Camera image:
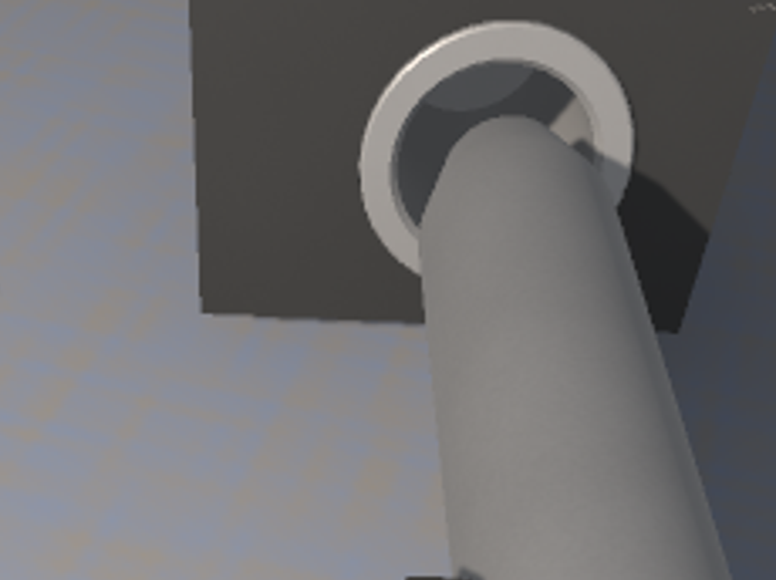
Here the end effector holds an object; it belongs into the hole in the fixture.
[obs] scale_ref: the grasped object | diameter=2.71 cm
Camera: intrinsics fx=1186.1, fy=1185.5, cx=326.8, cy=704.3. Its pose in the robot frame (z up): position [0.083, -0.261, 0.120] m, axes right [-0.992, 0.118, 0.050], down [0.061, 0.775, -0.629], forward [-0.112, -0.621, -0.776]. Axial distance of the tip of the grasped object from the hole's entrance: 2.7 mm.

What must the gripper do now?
Shift the object 0.9 mm left. Then slide it straight in.
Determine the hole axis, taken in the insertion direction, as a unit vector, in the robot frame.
[-0.11, -0.99, 0.00]
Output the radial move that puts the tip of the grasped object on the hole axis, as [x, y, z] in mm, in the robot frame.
[1.0, -0.1, 0.0]
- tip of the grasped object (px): (504, 179)
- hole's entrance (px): (495, 170)
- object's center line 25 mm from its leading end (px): (523, 272)
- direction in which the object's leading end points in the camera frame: [-0.01, -0.78, 0.63]
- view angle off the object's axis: 28.2°
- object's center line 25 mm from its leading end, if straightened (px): (523, 272)
